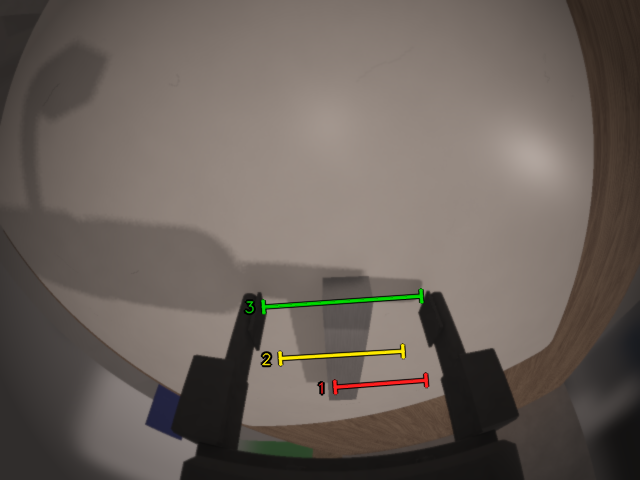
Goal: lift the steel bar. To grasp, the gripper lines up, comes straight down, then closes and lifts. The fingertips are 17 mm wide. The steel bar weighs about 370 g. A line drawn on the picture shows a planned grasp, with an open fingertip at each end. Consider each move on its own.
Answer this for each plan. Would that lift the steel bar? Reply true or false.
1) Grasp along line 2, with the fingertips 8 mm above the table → true
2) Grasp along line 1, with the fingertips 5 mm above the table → false
